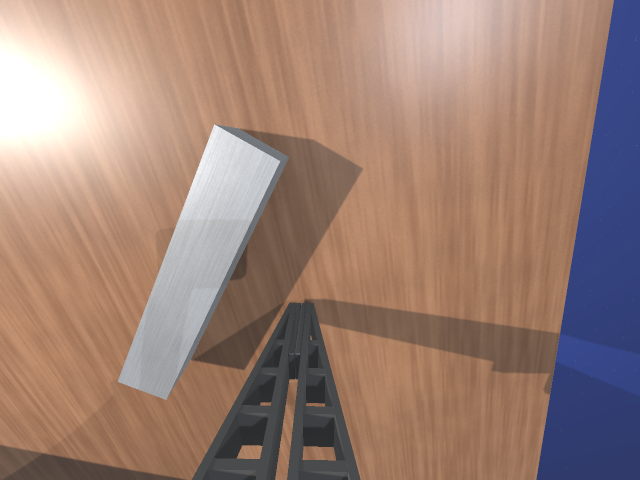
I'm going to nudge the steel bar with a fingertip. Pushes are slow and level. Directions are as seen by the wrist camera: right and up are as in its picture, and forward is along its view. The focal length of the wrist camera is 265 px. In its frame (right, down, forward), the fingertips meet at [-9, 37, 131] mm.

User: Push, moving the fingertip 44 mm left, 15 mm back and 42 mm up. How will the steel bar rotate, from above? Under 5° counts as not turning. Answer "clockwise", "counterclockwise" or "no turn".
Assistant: counterclockwise

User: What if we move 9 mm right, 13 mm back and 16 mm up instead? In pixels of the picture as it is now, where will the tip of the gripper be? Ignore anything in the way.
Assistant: [320, 285]

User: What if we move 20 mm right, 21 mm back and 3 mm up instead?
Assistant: [345, 320]
